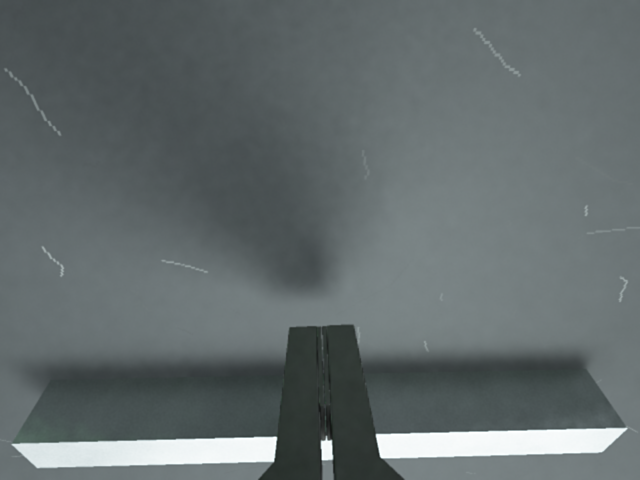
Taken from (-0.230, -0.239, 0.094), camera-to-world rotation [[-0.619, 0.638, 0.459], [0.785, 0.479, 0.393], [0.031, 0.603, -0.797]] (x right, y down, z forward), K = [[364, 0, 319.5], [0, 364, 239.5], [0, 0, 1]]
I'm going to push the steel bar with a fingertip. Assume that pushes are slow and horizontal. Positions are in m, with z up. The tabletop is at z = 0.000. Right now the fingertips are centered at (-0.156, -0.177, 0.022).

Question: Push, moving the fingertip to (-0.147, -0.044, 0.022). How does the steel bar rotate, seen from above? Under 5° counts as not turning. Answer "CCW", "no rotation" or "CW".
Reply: CW

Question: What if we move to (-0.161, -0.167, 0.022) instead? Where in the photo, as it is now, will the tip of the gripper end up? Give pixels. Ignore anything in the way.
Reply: (357, 349)

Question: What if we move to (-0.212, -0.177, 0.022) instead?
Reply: (463, 231)
